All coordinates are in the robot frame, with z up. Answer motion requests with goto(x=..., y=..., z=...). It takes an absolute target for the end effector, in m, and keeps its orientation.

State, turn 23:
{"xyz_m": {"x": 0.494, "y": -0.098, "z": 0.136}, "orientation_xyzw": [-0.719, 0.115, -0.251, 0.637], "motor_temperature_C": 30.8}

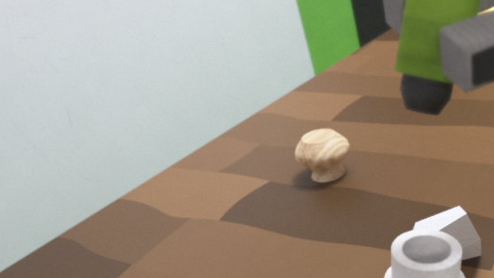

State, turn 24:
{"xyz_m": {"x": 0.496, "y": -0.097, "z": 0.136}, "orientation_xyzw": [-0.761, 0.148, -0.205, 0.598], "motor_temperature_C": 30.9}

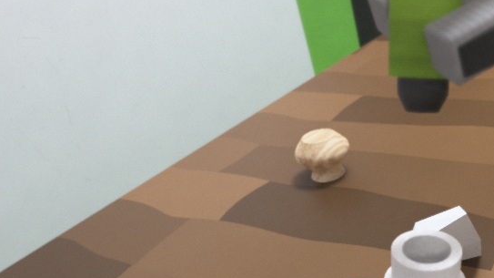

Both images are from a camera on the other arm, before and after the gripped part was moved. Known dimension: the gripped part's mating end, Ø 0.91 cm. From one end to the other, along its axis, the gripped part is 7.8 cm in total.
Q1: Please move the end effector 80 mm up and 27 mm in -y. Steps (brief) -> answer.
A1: Now at {"x": 0.496, "y": -0.097, "z": 0.136}
Move by {"x": 0.000, "y": -0.027, "z": 0.080}
x: 0.496 + 0.000 = 0.496
y: -0.097 - 0.027 = -0.124
z: 0.136 + 0.080 = 0.216
=> goto(x=0.496, y=-0.124, z=0.216)

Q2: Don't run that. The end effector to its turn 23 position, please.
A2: goto(x=0.494, y=-0.098, z=0.136)

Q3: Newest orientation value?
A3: [-0.761, 0.148, -0.205, 0.598]
